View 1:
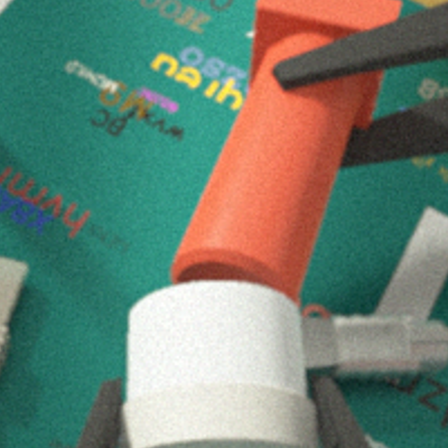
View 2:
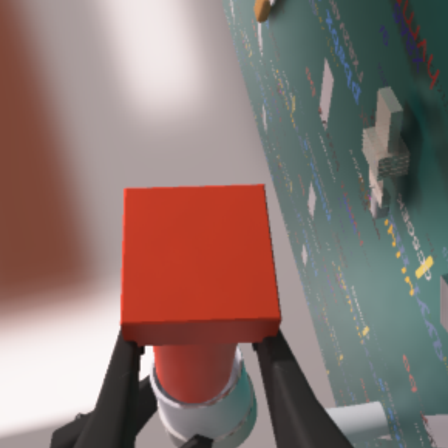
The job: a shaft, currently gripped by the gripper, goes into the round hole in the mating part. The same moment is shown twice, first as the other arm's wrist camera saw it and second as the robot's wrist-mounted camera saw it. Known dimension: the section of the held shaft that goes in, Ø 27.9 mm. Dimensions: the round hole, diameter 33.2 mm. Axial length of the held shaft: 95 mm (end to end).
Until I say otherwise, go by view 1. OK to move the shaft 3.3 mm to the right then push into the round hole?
Not yet. That move goes the wrong way. Tilt the shaft's tail end 19 degrees to the left and 12 degrees nearer to the camera, pivoting on its tip. Move the shaft 3.3 mm to the left. Then push it straight in.
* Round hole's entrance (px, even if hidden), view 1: (214,317)
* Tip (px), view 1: (228,297)
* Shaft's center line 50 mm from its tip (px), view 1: (286,144)
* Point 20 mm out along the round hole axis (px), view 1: (211,235)
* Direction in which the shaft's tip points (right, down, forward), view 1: [-0.33, 0.70, -0.63]
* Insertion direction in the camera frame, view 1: [0.01, 0.86, -0.52]
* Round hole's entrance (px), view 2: (195,365)
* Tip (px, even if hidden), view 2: (193,365)
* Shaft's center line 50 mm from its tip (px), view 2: (195,316)
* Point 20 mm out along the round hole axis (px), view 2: (185,331)
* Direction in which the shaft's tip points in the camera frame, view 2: [0.00, 0.56, 0.83]
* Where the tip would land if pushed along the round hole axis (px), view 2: (196,372)
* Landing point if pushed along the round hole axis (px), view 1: (229,317)
